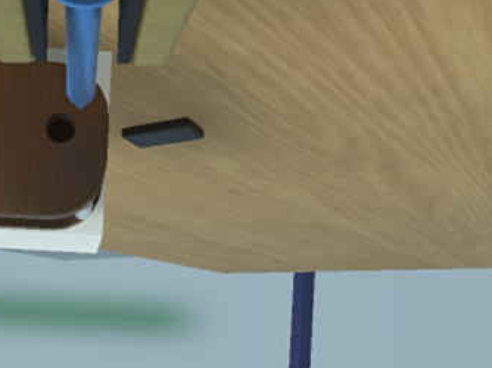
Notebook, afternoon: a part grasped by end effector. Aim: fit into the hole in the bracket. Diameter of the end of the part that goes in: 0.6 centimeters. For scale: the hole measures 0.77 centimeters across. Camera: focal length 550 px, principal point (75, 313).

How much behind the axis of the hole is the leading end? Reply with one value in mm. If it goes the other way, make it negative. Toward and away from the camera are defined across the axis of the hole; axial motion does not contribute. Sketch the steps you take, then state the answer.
Leading end at (80, 107), hole at (60, 128)
Gap along the axis ≈ 11.5 mm
Pushed straight in, it lands at (79, 124)
Its miss has a component of 3.1 px away from the viewer
Scale that way ≈ 3.94 px/mm
Offset = 3.1 / 3.94 = 0.8 mm
=> +0.8
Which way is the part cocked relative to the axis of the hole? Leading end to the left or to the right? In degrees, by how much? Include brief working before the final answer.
Leading end at (80, 107)
30 mm back along its center line: (82, 42)
If it were straight, that would be at (82, 42)
The difference has a component of 0.0 px to the right
At about 5.63 px/mm, that's 0.0 / 5.63 = 0.0 mm
Its tail end leans asin(0.0 / 30) = 0° that way
=> 0 degrees
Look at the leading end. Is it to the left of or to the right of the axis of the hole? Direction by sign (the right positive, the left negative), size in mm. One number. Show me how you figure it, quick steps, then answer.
Leading end at (80, 107), hole at (60, 128)
Gap along the axis ≈ 11.5 mm
Pushed straight in, it lands at (79, 124)
Its miss has a component of 19.2 px to the right
Scale that way ≈ 3.95 px/mm
Offset = 19.2 / 3.95 = 4.9 mm
=> +4.9
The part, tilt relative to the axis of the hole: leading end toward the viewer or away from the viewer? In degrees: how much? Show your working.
If it were straight, the part would be seen about 21° from end-on
It's seen about 21° from end-on
Its tail end leans 21 - 21 = 0°
=> 0 degrees
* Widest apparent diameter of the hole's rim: 30 px
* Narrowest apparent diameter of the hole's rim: 30 px
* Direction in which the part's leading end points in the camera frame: [0.00, 0.01, 1.00]
